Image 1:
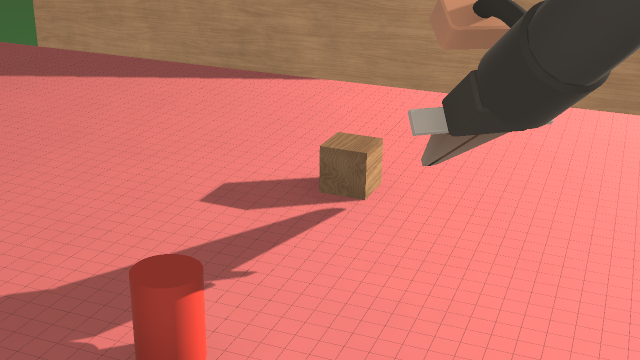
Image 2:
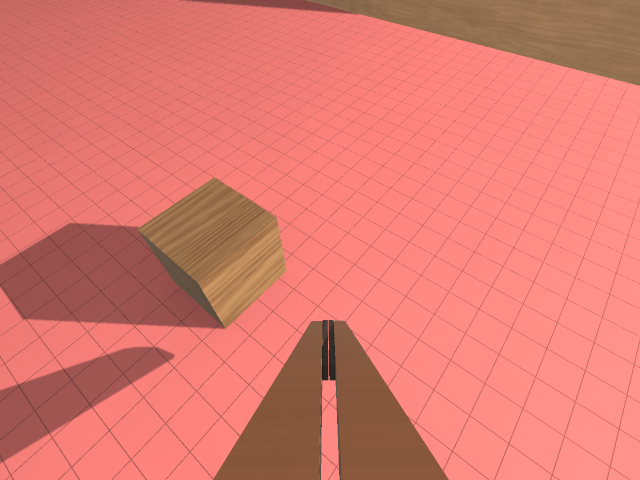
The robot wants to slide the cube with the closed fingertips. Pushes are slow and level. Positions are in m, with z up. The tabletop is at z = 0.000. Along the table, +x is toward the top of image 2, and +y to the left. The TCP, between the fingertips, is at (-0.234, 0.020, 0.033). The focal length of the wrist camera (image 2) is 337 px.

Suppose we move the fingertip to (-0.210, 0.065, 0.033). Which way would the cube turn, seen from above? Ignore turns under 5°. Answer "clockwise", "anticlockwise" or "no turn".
clockwise

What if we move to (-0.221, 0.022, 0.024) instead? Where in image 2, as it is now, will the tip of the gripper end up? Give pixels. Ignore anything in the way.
(323, 304)

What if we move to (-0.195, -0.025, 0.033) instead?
(434, 236)

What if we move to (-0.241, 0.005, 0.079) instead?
(394, 273)

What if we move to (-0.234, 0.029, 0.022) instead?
(304, 339)

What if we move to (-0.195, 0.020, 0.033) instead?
(326, 239)
